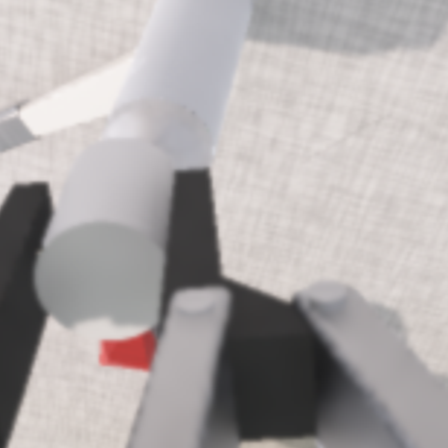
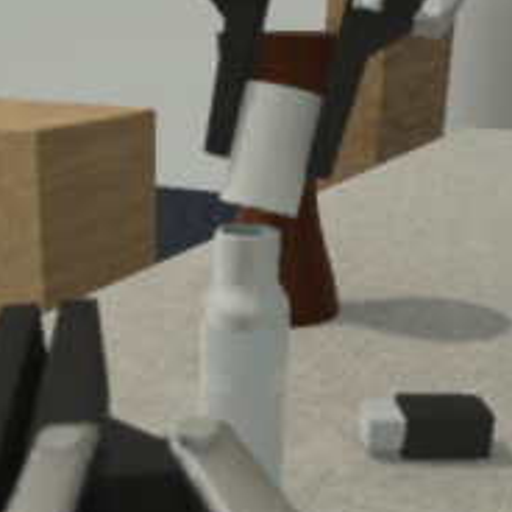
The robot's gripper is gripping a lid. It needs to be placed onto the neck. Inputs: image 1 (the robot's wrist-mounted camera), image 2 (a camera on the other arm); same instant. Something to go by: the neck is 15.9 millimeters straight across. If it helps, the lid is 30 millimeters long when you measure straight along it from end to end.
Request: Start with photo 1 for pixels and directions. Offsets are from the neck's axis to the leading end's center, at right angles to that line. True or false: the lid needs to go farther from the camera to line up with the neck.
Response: True
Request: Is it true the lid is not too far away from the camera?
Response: Yes
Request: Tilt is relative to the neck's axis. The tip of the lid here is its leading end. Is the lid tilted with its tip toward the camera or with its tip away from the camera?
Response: It's tilted 16° with its tip away from the camera.
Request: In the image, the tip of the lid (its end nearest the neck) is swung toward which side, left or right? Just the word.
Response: left
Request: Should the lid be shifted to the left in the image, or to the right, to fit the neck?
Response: It should be shifted to the right.
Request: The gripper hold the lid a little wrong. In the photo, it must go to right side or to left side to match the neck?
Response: Right side
